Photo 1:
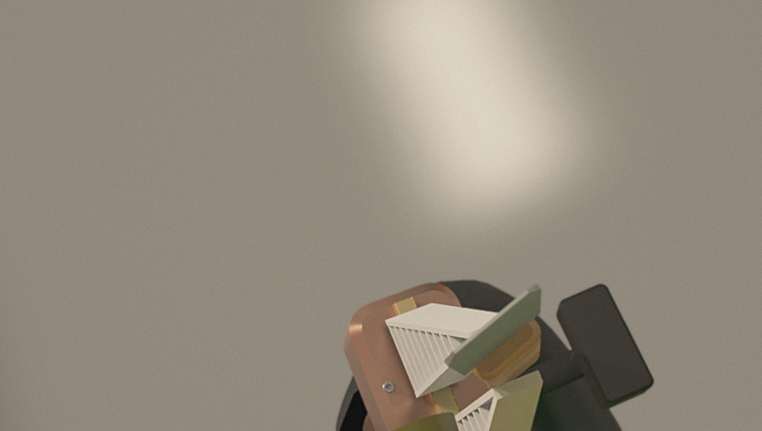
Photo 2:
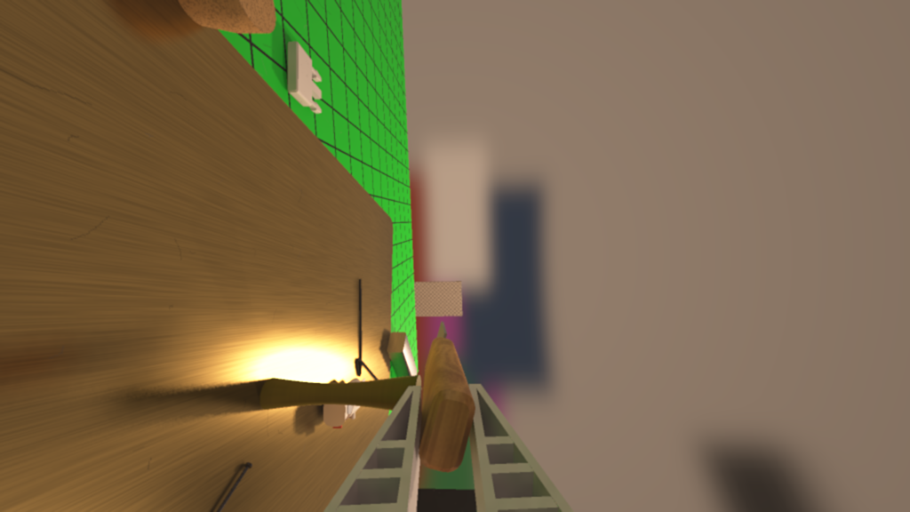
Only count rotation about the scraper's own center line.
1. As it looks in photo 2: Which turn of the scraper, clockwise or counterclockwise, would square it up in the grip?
Counterclockwise
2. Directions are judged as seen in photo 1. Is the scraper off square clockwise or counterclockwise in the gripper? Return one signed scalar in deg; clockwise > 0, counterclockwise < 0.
-16
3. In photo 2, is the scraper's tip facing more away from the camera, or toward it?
Away
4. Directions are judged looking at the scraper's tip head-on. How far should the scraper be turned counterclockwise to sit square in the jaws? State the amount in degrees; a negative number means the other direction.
-16
